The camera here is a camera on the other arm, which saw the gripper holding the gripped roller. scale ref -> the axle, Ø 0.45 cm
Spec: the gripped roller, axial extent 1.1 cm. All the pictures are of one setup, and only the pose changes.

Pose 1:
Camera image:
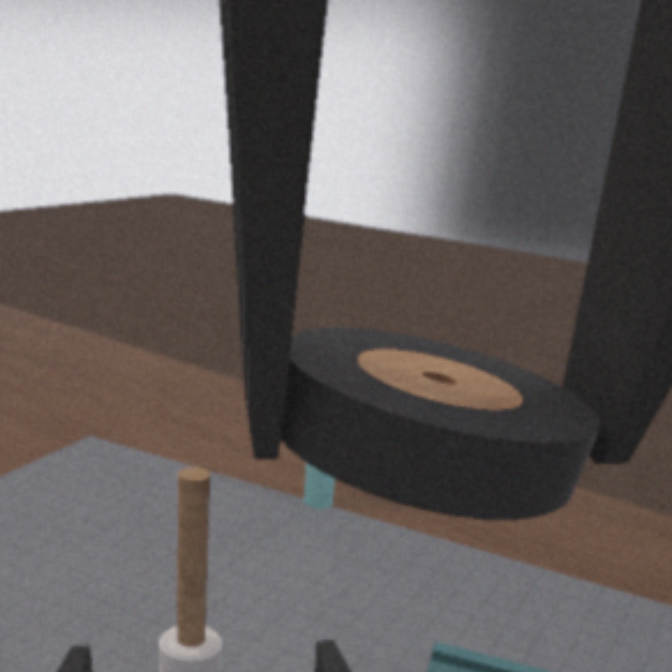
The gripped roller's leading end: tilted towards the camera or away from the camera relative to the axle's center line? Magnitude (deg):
Towards, 1 degree
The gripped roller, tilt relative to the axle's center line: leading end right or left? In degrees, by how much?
Left, 9 degrees
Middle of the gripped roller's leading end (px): [416, 450]
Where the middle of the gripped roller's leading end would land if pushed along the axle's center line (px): [413, 476]

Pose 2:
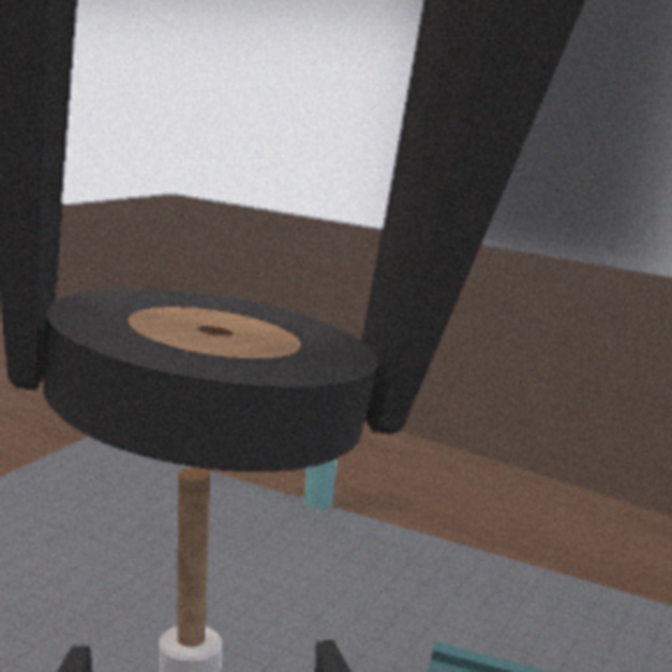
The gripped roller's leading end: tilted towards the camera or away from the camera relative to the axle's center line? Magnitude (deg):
Towards, 1 degree
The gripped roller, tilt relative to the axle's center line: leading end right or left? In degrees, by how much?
Left, 6 degrees
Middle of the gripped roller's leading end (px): [204, 409]
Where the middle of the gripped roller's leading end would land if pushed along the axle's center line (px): [202, 473]

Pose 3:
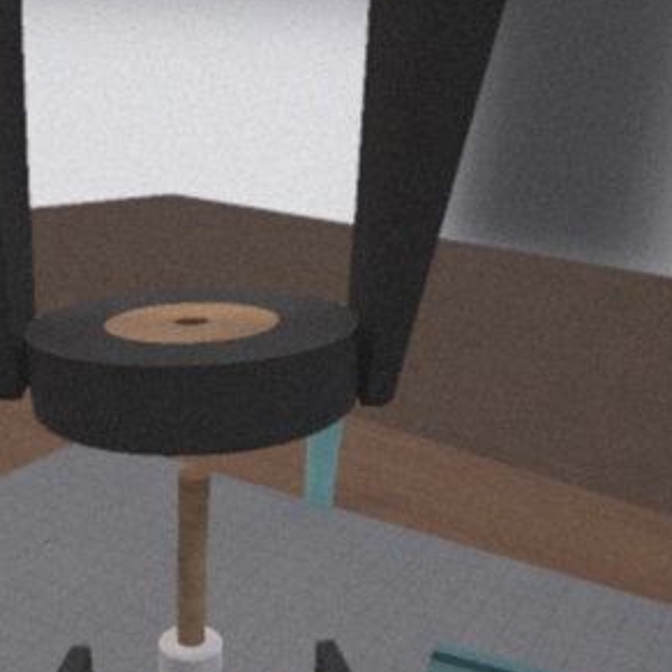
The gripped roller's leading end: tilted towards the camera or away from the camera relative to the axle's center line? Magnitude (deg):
Towards, 2 degrees
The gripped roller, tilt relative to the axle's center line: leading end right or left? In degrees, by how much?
Right, 4 degrees
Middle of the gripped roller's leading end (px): [195, 401]
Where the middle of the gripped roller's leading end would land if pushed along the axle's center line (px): [194, 473]
